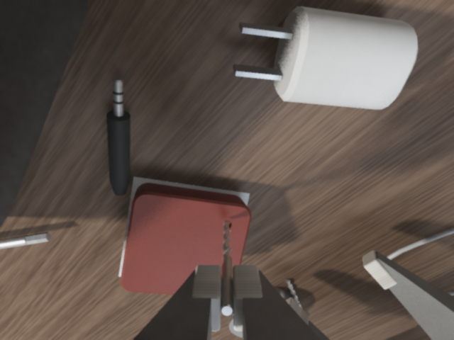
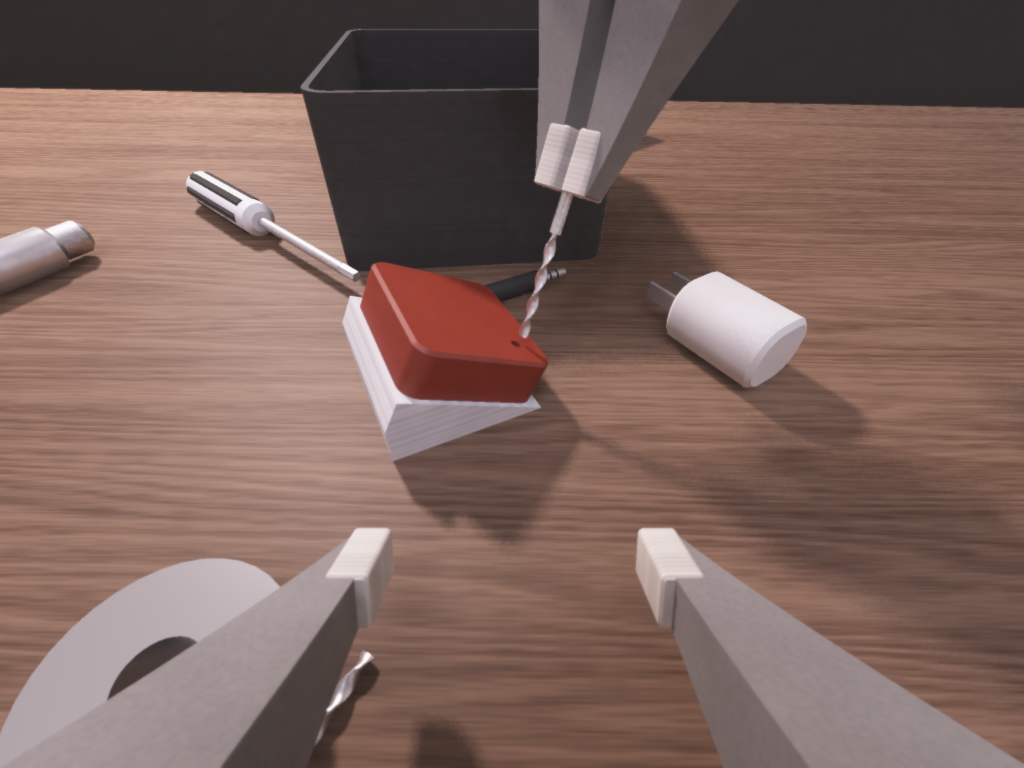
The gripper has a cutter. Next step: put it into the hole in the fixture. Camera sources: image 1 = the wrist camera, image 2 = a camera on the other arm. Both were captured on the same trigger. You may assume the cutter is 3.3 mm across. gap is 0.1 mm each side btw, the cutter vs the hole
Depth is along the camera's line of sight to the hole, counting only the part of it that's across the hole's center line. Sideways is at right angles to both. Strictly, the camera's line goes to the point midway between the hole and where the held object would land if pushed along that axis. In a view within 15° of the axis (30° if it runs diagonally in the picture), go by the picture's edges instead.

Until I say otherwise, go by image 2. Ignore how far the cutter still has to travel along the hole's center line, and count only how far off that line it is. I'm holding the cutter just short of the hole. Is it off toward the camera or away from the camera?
It's off away from the camera.
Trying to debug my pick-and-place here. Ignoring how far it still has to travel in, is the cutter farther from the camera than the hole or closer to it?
Farther
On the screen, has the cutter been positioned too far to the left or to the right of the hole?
It has been positioned too far to the right.
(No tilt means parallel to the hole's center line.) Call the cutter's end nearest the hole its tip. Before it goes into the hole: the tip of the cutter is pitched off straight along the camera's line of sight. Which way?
Toward the lens
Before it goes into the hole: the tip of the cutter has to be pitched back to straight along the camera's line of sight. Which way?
Away from the lens
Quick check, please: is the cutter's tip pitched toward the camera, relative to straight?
Yes
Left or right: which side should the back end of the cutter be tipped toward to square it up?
Right
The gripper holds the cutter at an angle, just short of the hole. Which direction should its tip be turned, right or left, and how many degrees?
Left, 9 degrees
